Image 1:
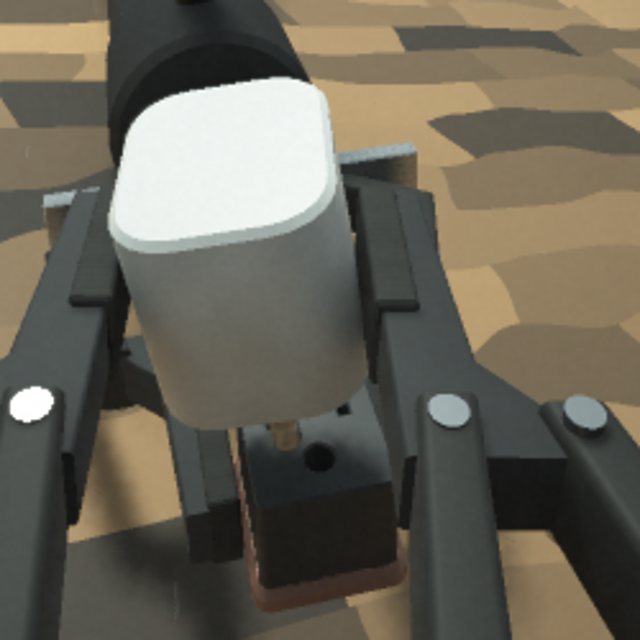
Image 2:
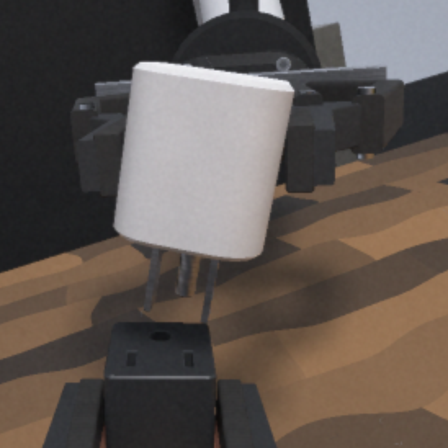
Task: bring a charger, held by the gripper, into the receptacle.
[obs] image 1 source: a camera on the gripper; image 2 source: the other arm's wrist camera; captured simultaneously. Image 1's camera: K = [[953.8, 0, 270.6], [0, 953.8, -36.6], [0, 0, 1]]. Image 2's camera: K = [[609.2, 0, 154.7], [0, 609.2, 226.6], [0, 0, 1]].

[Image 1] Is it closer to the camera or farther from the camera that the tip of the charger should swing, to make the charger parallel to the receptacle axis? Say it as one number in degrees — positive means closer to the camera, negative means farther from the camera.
2

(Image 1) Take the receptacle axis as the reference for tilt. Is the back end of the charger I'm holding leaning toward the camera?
Yes.

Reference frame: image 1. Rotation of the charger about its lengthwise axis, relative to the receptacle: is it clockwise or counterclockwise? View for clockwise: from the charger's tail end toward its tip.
clockwise

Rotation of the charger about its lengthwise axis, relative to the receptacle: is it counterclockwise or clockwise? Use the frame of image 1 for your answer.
clockwise

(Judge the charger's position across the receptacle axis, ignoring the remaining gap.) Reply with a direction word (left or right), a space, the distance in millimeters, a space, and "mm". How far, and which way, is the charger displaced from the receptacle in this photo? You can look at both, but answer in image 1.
left 4.0 mm

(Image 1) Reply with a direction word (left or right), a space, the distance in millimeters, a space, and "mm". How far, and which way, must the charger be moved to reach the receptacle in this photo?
right 4.0 mm

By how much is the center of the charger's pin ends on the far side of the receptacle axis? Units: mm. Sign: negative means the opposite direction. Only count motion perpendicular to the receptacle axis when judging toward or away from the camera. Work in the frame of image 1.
-4.1

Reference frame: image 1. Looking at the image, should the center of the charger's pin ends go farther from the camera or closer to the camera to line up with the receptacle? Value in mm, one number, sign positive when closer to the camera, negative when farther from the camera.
-4.1

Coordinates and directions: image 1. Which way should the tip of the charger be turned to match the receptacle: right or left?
Left
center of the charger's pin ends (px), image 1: (286, 408)
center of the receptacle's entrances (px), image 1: (311, 428)
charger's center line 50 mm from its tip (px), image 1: (225, 163)
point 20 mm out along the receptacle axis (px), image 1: (307, 339)
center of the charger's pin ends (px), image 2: (180, 303)
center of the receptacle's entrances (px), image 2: (160, 346)
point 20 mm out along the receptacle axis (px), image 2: (160, 265)
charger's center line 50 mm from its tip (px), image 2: (216, 83)
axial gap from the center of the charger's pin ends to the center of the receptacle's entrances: 9.3 mm
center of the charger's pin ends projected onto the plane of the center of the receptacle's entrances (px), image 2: (180, 340)
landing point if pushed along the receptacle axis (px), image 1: (289, 449)
